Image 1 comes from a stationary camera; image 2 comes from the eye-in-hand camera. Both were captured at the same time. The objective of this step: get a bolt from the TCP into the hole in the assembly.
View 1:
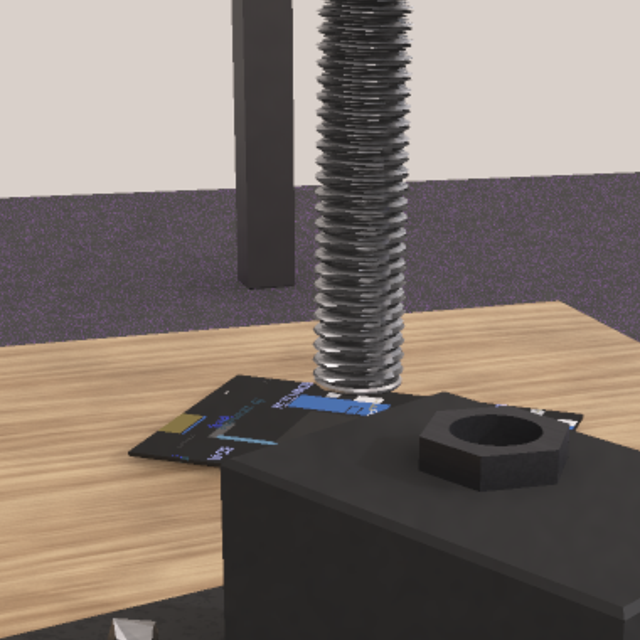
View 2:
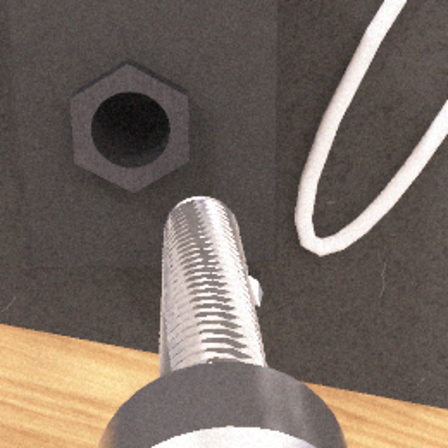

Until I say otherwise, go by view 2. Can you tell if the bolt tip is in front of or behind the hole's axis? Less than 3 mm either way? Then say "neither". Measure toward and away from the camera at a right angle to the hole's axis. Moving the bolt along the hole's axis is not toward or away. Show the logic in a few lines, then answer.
View 2: leading end at [200, 229], hole at [130, 130]
View 1: leading end at [357, 382], hole at [496, 429]
Let g be the gap along the axis, d the offset away from view 2's camera, and s the offset to the right in view 2
s ≈ 19.4 mm
In view 2 it looks 22.1 mm out along the axis: 0.28 g + 0.95 d - 0.16 s = 22.1
In view 1 it looks 9.1 mm out along the axis: 0.94 g + 0.23 d - 0.24 s = 9.1
Solving: g = 8.8 mm, d = 23.9 mm
Answer: Behind

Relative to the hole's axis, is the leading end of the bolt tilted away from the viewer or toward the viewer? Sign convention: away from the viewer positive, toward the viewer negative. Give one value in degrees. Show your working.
If it were straight, the bolt would be seen about 23° from end-on
It's seen about 22° from end-on
Its back end leans 23 - 22 = 1° toward the viewer, so its leading end points away from the viewer
Answer: 1
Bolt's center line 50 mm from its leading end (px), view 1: [362, 153]
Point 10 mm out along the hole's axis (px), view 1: [497, 386]
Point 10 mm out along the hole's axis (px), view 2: [128, 141]
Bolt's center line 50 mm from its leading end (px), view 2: [208, 318]
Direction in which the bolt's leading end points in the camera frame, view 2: [-0.06, -0.32, 0.95]
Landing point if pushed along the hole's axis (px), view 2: [199, 216]
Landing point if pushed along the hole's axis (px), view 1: [357, 421]

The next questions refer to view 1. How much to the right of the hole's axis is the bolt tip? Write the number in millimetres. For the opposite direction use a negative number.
-30.5

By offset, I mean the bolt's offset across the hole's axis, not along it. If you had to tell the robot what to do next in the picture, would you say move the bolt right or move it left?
I'd say move it right.
